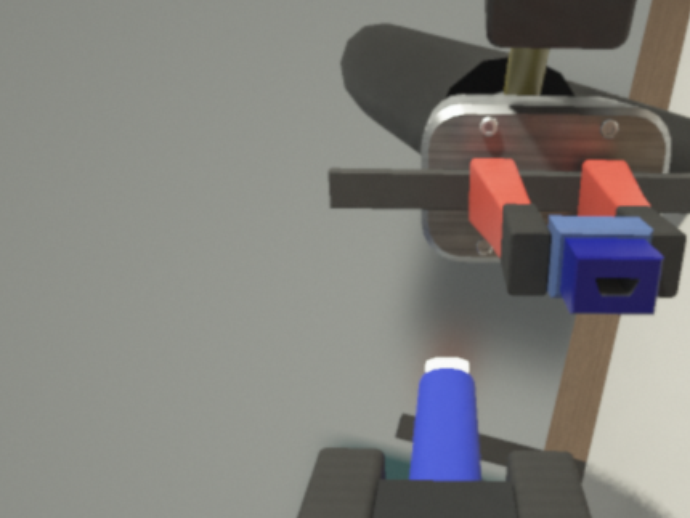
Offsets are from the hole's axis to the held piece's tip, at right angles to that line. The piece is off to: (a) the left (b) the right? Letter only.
a

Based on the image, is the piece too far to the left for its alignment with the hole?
Yes

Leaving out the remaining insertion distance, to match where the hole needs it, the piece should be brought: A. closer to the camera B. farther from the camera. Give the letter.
A

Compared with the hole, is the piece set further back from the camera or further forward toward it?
Further back

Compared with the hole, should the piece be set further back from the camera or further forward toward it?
Further forward
